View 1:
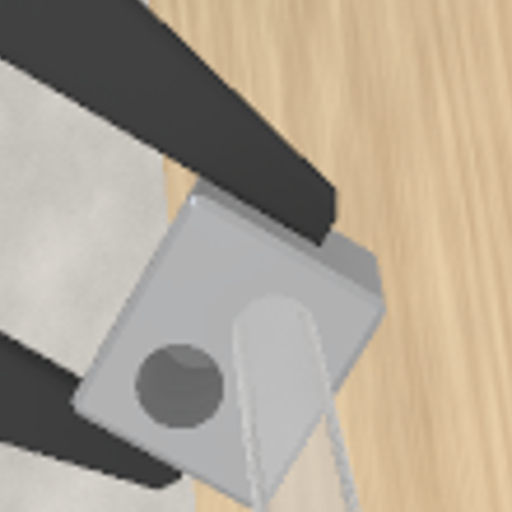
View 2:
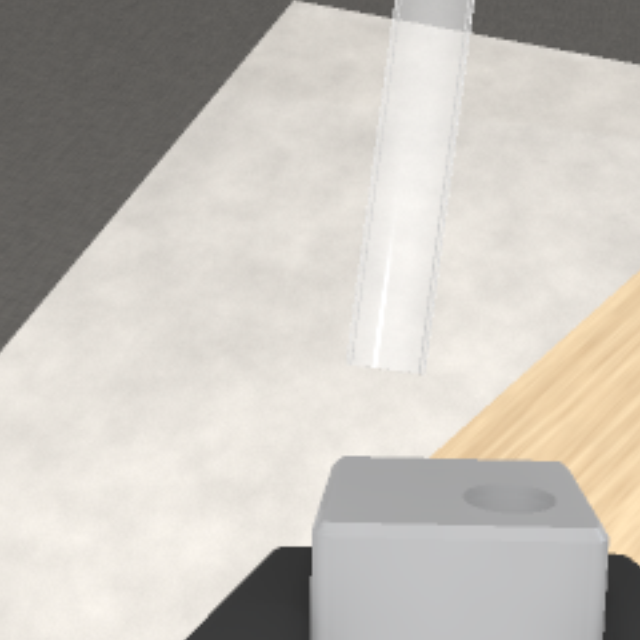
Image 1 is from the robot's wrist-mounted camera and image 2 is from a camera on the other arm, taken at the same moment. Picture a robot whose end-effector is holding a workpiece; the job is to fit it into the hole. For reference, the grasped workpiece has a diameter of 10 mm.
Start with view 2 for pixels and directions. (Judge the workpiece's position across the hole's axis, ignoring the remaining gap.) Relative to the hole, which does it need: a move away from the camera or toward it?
toward

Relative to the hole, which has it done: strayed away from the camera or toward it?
away

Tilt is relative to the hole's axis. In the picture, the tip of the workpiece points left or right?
left

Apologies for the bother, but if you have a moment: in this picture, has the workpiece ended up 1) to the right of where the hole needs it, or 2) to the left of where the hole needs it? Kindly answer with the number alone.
2

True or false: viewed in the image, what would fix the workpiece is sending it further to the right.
True

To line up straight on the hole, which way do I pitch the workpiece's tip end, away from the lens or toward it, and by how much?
Away from the lens, 11°
